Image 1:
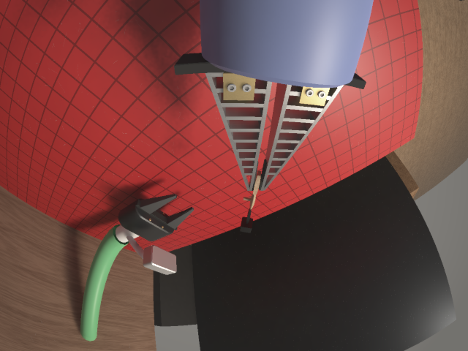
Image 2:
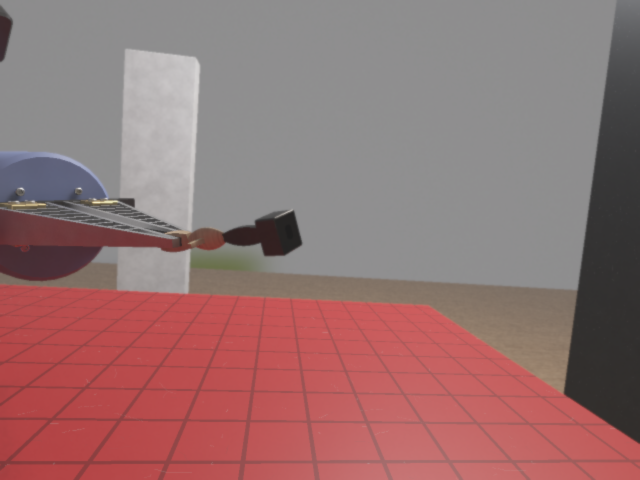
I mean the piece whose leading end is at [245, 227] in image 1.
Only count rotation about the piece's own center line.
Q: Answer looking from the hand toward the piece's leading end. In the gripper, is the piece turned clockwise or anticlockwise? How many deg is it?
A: Clockwise, 12°
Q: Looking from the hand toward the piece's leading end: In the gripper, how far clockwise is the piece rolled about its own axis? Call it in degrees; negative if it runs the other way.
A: 12
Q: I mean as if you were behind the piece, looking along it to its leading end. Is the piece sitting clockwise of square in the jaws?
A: Yes
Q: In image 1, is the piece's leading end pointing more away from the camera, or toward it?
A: Away
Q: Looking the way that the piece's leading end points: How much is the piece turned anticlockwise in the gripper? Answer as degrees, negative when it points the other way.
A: -12
